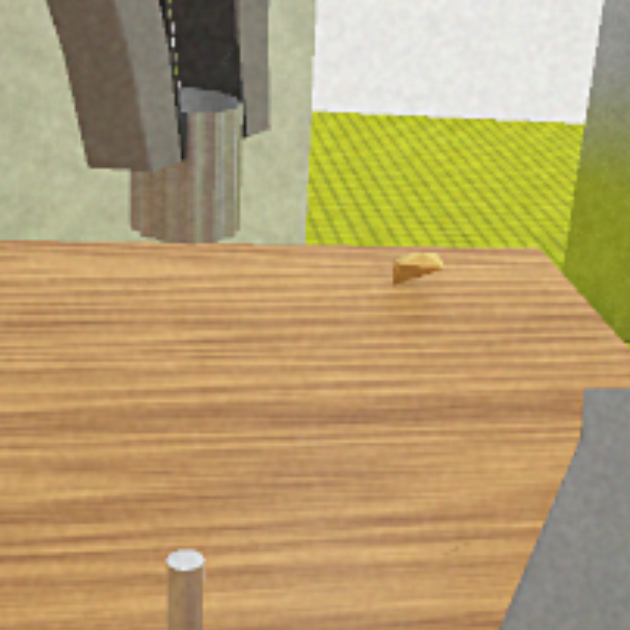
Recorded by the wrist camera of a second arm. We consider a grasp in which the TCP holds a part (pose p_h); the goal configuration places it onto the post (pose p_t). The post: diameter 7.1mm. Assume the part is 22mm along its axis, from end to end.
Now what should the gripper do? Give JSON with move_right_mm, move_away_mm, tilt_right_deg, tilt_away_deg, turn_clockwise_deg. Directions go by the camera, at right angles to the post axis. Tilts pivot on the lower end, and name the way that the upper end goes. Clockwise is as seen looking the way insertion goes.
{"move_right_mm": 0.1, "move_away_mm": 0.0, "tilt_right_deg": 0, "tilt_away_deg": 0, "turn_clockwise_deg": 0}
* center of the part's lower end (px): [185, 226]
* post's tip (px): [185, 559]
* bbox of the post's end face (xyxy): [167, 549, 203, 570]
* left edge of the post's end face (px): [167, 560]
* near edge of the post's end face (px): [185, 570]
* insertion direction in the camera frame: [-0.10, 0.89, 0.45]
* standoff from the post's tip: 69 mm
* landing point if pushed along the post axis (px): [184, 560]
